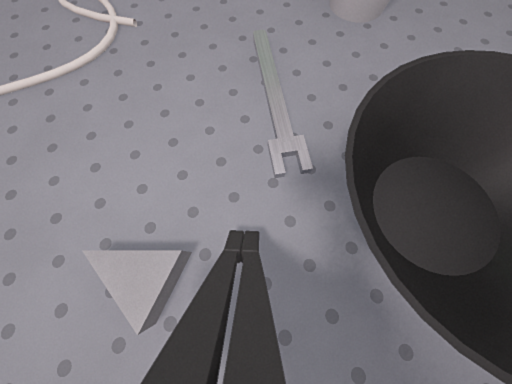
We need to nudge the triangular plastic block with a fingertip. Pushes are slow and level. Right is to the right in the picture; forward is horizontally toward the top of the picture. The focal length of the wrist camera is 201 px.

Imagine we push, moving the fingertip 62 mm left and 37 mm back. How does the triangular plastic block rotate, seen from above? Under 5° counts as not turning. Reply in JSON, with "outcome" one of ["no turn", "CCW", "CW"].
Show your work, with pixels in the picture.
The push goes from (244, 236) to (139, 298).
In the picture, it goes mostly left.
The center of mass is at (143, 275).
The push's line passes below the center of mass.
Pushing left, below the center of mass, turns it clockwise.
Answer: {"outcome": "CW"}
